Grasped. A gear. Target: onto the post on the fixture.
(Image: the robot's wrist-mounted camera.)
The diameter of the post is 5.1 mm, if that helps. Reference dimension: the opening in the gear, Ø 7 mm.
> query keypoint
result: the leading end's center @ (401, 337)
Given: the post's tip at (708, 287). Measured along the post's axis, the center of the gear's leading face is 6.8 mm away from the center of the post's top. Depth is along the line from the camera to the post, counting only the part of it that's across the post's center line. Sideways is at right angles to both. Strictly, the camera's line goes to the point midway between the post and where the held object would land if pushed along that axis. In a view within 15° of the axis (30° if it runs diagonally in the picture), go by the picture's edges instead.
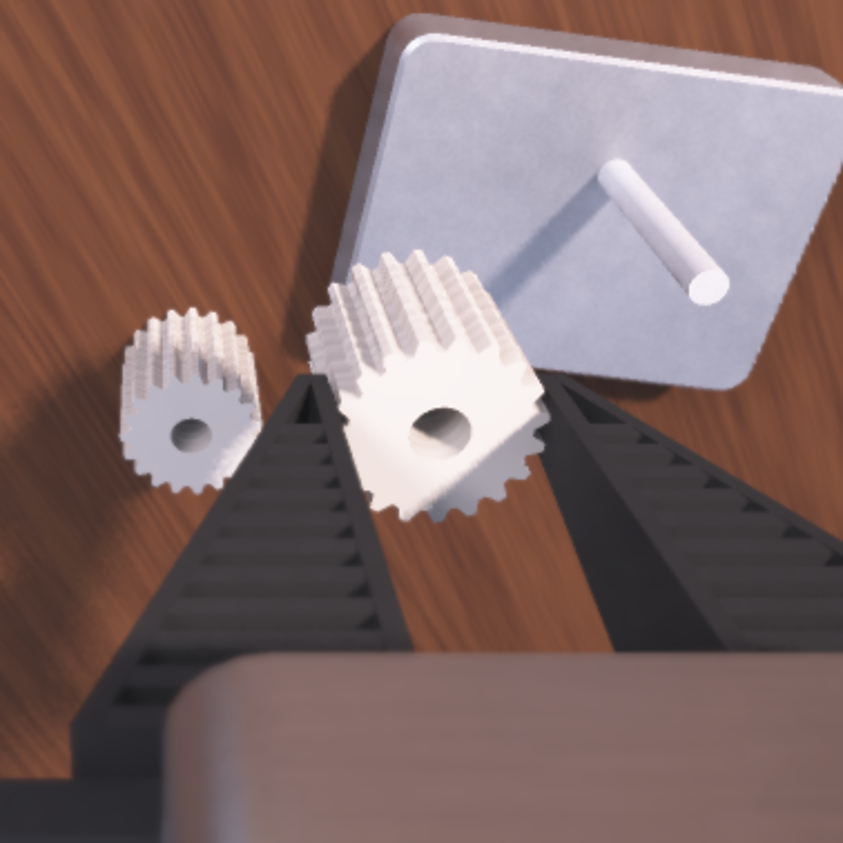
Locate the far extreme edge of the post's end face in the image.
(716, 301)
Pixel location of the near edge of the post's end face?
(701, 272)
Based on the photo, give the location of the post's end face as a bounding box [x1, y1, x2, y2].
[688, 269, 729, 304]
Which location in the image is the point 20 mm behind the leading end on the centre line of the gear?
(434, 419)
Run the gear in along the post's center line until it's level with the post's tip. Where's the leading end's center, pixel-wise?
(392, 311)
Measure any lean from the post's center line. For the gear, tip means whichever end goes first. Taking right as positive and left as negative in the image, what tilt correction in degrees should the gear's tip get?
2°
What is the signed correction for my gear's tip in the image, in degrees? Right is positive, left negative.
2°
